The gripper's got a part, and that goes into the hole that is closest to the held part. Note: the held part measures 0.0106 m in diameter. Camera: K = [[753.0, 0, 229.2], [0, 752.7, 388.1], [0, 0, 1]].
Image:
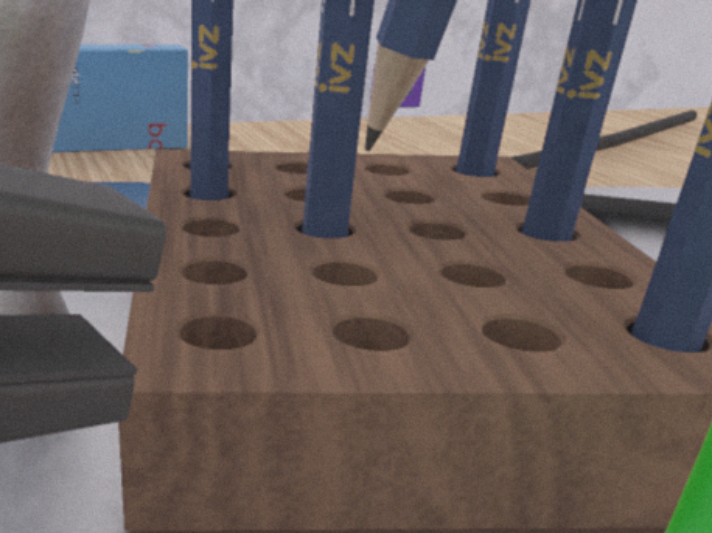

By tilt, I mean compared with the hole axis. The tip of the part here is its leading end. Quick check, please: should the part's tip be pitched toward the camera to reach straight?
Yes

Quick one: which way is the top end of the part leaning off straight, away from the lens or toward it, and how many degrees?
Toward the lens, 5°

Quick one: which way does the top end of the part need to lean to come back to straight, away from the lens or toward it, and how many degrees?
Away from the lens, 5°

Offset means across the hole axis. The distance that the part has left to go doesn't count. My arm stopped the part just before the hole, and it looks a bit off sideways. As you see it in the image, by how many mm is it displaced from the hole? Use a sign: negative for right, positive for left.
-1.4 mm

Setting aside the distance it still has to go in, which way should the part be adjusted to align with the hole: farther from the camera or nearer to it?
Nearer

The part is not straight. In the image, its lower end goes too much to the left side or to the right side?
left

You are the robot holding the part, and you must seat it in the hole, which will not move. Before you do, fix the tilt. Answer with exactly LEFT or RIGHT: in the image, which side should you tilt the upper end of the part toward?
LEFT

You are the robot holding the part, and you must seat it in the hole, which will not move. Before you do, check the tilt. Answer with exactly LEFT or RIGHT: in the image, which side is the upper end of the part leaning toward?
RIGHT
